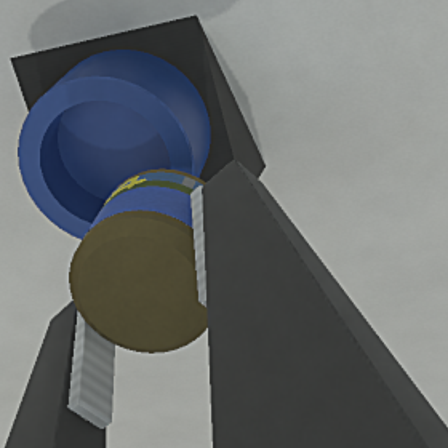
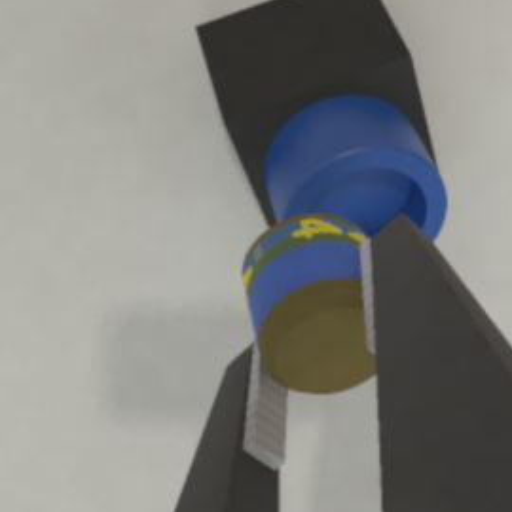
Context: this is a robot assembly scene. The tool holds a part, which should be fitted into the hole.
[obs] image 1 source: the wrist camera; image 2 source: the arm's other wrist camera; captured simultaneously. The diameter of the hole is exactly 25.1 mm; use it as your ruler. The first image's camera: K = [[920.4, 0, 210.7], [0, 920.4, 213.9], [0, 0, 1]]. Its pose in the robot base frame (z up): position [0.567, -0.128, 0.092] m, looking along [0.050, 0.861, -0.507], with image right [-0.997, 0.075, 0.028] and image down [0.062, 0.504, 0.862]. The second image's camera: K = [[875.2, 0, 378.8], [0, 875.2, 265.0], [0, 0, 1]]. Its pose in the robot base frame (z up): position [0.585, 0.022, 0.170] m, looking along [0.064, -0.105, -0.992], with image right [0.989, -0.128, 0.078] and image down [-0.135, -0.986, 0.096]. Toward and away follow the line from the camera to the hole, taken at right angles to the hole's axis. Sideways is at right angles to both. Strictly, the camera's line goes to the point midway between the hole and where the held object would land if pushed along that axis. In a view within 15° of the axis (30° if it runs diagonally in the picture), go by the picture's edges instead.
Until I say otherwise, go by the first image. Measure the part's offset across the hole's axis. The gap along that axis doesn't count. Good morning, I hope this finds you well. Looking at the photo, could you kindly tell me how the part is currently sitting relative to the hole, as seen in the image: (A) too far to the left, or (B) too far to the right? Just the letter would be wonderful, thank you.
B
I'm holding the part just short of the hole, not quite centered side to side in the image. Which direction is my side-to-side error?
Rightward.
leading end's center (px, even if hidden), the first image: [170, 227]
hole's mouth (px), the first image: [104, 165]
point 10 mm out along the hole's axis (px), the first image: [90, 185]
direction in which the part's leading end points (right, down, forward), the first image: [0.15, -0.41, 0.90]
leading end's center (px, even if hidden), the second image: [305, 259]
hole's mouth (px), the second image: [366, 220]
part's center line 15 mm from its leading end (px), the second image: [323, 316]
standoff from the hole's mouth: 14.4 mm
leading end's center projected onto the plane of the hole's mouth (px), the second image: [289, 211]
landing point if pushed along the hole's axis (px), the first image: [185, 195]
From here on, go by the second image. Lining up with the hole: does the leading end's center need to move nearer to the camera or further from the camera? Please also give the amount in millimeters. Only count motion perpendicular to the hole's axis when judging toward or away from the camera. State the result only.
8.8 mm further
